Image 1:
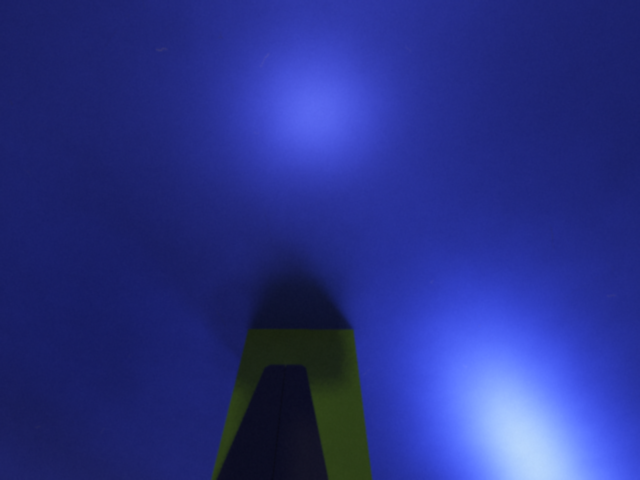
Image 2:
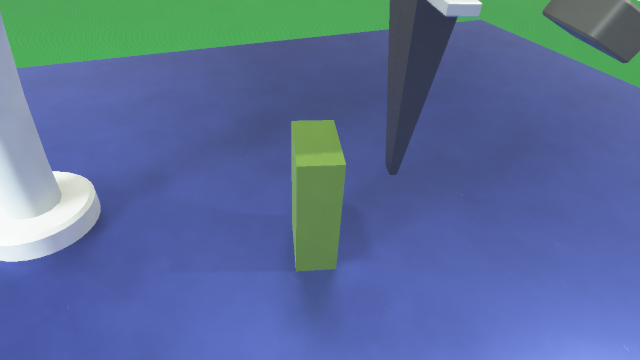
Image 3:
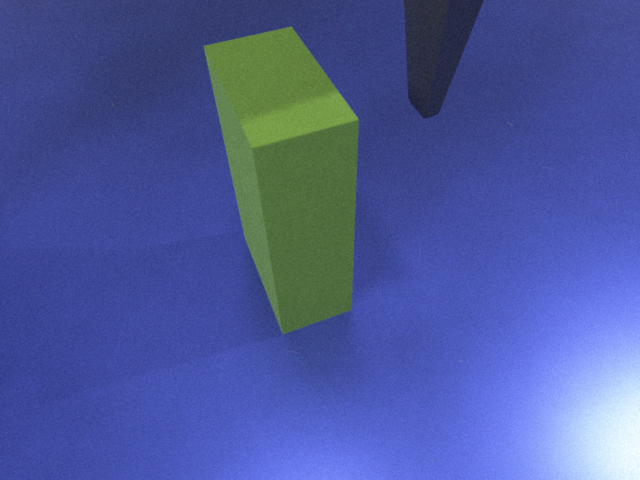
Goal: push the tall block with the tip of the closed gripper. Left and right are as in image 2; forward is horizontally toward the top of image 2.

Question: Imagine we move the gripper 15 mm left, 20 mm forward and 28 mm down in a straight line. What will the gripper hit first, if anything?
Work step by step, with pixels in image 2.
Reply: Path of the gripper's tip: [390, 170] to [364, 183]
Height above the table: 70 mm to 42 mm
Nothing is in the way.
Answer: Nothing
